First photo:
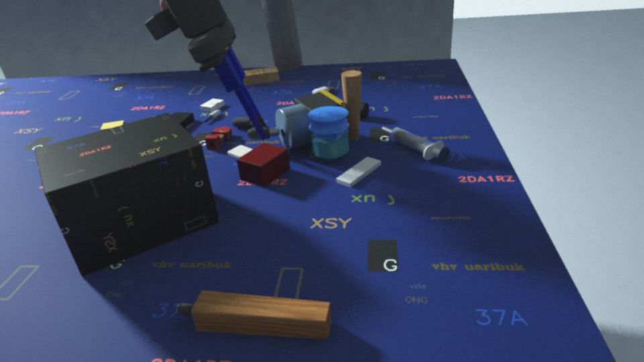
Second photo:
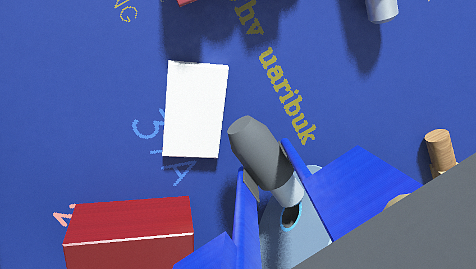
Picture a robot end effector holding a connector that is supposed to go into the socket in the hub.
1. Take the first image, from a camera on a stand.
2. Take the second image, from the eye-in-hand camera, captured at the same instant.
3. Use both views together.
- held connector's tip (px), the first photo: [279, 131]
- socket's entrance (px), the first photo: [283, 132]
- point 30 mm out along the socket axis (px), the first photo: [261, 138]
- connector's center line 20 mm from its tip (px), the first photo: [264, 132]
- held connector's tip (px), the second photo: [293, 199]
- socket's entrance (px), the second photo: [290, 214]
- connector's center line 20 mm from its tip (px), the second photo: [268, 165]
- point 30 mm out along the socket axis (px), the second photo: [228, 188]
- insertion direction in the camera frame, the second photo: [0.85, 0.41, 0.34]
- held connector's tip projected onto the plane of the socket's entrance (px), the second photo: [298, 201]
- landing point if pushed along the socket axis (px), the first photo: [281, 131]
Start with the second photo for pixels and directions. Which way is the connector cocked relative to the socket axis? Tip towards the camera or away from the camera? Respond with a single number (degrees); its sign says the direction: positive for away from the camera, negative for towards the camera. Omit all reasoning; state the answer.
+9
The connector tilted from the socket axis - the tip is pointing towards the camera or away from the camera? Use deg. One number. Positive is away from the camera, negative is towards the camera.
+9
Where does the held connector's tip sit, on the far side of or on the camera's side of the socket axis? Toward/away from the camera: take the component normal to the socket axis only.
camera's side
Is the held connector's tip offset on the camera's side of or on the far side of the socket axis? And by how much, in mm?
2 mm to the camera's side
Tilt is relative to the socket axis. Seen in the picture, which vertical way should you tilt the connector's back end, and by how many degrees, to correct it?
Down, 24°
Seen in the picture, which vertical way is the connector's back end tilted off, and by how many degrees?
Up, 24°
